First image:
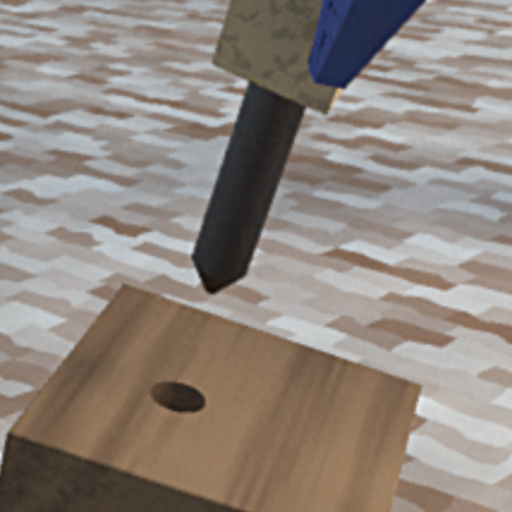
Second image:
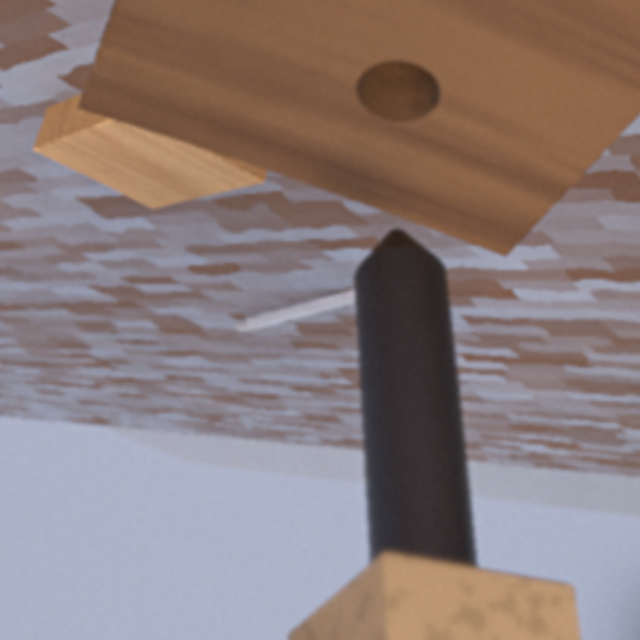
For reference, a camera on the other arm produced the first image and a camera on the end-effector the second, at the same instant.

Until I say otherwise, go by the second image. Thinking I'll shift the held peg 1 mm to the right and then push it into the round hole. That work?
Not yet. That move goes the wrong way. Tilt the held peg's rear end 7.7 degrees to the left, pivoting on its tip. Move the held peg 1 mm to the left. Then slide it straight in.
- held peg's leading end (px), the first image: (210, 290)
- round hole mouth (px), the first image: (178, 397)
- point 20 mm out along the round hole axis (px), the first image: (202, 308)
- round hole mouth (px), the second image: (398, 91)
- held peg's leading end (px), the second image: (396, 235)
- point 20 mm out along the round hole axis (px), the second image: (387, 204)
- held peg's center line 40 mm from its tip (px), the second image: (422, 543)
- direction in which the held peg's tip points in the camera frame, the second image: [-0.03, -0.88, 0.46]
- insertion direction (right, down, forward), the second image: [0.10, -0.89, 0.45]
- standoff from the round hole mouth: 25 mm
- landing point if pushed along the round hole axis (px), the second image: (409, 91)
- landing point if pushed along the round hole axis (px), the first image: (180, 401)
